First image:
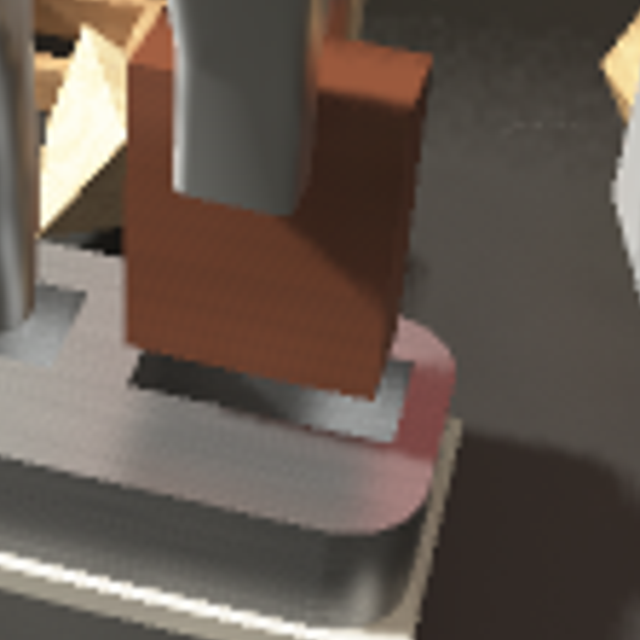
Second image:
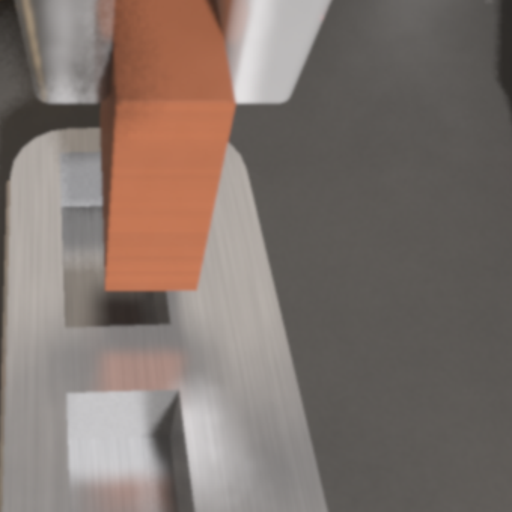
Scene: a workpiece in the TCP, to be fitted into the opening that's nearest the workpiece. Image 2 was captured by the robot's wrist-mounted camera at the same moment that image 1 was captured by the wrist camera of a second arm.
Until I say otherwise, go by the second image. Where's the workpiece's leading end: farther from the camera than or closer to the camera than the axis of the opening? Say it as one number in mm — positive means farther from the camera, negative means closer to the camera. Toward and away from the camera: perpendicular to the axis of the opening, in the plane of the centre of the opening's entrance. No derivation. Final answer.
-0.4
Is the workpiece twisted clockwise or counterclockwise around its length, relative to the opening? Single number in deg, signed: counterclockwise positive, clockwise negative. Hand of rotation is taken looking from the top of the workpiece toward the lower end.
-2
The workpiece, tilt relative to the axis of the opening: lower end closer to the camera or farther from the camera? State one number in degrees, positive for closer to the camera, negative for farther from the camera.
-1
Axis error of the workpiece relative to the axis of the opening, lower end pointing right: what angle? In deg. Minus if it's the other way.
0
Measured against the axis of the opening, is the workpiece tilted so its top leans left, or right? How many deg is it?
0°
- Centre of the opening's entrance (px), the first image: [272, 373]
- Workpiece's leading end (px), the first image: [261, 339]
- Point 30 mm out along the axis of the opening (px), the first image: [295, 162]
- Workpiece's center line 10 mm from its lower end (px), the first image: [266, 269]
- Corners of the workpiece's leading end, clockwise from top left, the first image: [155, 281], [396, 334], [373, 402], [122, 345]
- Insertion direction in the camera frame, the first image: [-0.04, 0.80, 0.60]
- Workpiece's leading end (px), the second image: [144, 201]
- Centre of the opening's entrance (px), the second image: [110, 230]
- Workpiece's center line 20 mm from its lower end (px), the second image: [154, 107]
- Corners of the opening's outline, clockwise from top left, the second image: [59, 152], [148, 150], [170, 324], [64, 327]
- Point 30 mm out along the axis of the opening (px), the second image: [117, 93]
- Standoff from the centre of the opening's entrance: 8.6 mm
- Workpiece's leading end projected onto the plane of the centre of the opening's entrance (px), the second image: [140, 235]
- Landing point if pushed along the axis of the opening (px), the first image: [255, 397]
